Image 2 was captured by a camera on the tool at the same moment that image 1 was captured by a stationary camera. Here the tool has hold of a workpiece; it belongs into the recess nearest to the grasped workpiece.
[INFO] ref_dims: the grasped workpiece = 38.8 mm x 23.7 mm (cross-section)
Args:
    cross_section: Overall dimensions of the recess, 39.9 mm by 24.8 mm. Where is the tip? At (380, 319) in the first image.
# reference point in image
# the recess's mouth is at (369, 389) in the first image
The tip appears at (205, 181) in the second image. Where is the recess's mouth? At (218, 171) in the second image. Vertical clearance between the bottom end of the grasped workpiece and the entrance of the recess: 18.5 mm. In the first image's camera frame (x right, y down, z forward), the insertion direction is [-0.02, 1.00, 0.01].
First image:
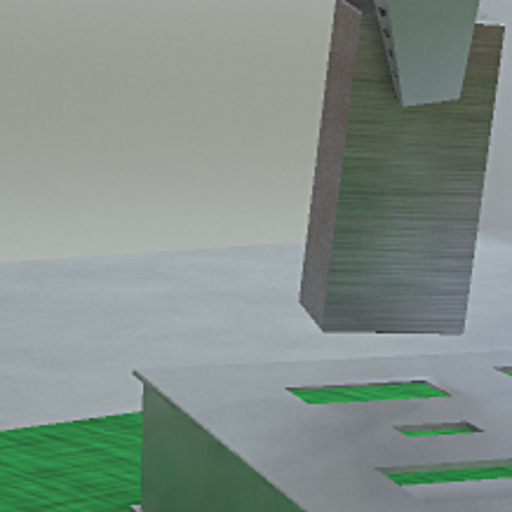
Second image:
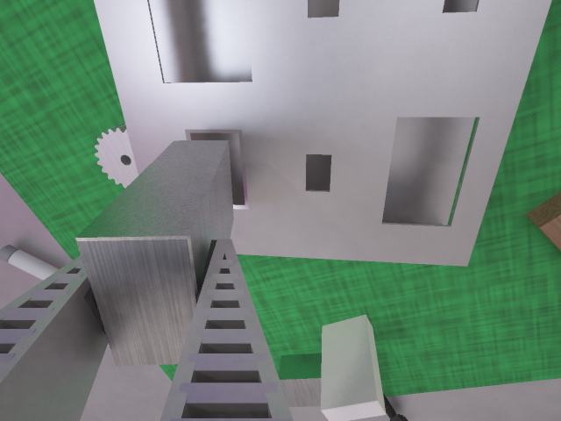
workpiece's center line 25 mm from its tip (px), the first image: (392, 228)
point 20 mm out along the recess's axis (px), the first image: (371, 314)
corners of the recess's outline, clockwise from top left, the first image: (283, 384), (424, 377), (457, 394), (311, 402)
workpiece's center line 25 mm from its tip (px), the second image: (195, 204)
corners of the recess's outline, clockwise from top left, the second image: (189, 133), (238, 133), (244, 206), (201, 204)
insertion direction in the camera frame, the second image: [0.12, -0.48, 0.87]
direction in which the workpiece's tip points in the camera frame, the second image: [-0.04, -0.44, 0.90]
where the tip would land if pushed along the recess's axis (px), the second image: (217, 166)
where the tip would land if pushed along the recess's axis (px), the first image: (378, 388)
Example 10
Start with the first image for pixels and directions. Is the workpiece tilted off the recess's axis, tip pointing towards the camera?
no
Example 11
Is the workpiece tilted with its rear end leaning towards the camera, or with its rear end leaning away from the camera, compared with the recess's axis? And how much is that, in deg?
8° towards
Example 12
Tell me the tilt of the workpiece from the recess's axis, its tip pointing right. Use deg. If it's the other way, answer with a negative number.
-6
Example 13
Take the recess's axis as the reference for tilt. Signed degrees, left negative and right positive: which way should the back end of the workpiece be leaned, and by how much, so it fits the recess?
-6°
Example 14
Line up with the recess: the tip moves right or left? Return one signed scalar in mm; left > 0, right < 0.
2.4
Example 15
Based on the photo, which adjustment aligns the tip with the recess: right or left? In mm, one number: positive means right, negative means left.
-2.4
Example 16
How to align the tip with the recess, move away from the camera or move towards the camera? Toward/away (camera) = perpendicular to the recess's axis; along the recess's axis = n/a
towards
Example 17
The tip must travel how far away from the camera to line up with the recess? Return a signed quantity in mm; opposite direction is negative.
-1.0
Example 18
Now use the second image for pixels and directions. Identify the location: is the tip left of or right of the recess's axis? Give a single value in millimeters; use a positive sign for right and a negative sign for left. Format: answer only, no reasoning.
-0.3
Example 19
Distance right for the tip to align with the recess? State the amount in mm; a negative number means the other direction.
0.3
